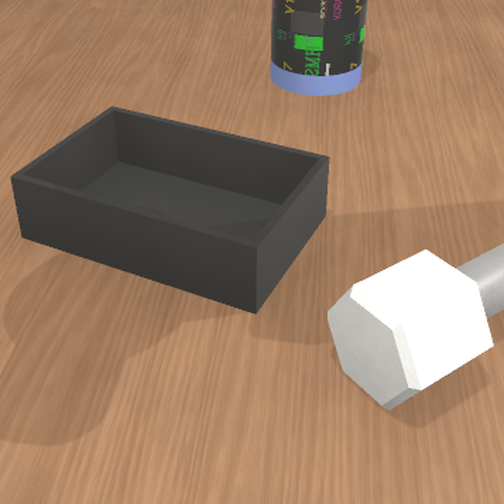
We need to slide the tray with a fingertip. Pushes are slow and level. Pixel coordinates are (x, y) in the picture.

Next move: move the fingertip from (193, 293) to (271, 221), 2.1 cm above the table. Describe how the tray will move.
It slides, and turns counterclockwise by about 25° (seen from above).
